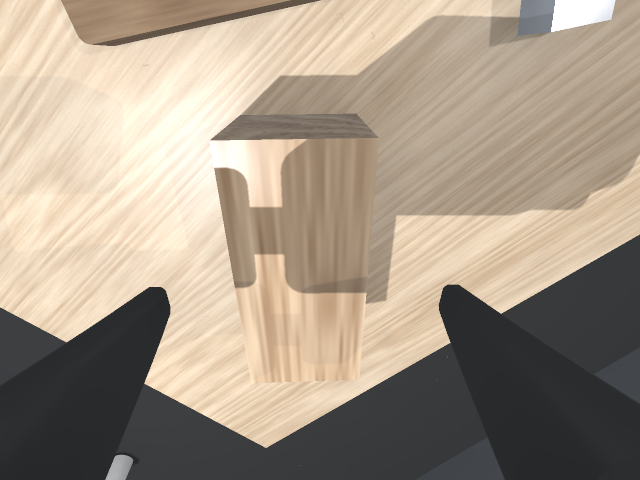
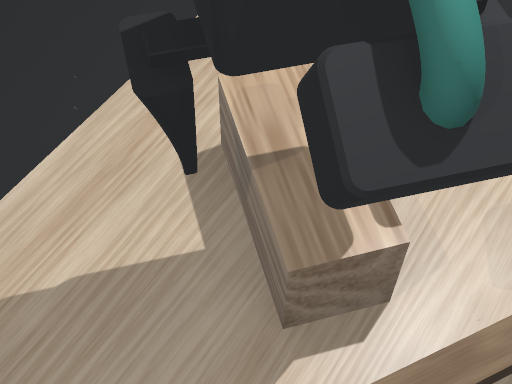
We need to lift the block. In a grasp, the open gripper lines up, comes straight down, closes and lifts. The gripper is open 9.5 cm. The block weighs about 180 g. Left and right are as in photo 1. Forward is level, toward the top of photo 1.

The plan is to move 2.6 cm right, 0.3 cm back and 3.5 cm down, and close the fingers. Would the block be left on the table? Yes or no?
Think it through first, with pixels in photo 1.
Open fingertips: [258, 252] and [467, 251]
Their height above the table: 2.9 cm
Way in: a finger hits the block at [247, 271].
Answer: Yes
